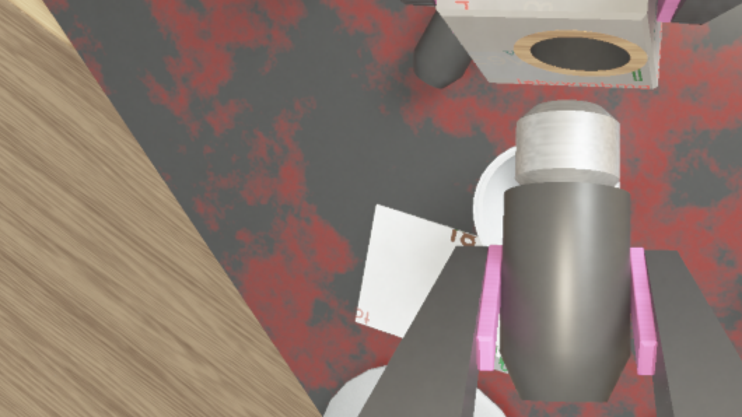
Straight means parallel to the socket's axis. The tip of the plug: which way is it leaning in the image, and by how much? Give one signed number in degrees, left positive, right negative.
4°
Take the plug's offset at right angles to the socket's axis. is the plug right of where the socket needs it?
no
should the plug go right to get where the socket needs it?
yes
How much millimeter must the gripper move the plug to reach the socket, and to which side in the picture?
1 mm to the right
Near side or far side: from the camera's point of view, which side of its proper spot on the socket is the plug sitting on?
Near side
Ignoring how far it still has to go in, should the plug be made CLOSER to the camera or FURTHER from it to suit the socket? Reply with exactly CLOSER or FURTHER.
FURTHER
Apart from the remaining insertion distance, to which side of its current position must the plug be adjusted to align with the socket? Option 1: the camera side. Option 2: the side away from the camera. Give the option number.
2
